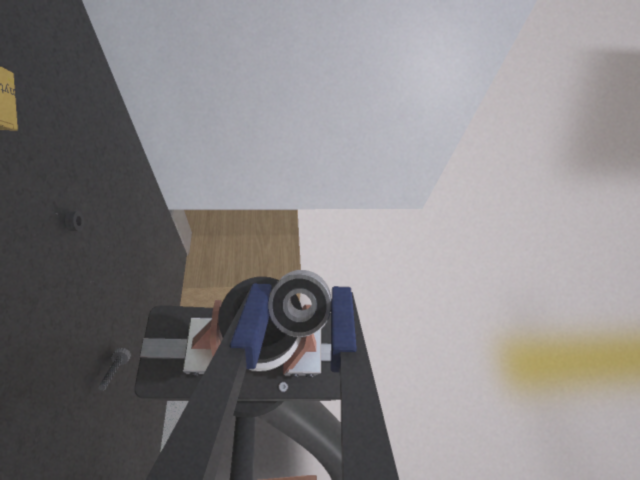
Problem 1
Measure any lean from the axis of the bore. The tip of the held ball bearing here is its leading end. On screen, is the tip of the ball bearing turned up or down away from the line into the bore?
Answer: up

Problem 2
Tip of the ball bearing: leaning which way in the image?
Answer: Right

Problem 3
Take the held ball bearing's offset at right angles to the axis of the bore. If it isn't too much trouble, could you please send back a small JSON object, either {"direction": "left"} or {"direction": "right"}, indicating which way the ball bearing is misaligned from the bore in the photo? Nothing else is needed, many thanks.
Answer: {"direction": "right"}

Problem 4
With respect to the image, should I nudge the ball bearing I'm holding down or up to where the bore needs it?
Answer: down

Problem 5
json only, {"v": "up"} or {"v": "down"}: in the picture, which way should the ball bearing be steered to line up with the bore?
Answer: {"v": "down"}

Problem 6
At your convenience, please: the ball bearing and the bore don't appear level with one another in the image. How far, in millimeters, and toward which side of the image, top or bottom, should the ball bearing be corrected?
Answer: Toward the bottom, 4.8 mm
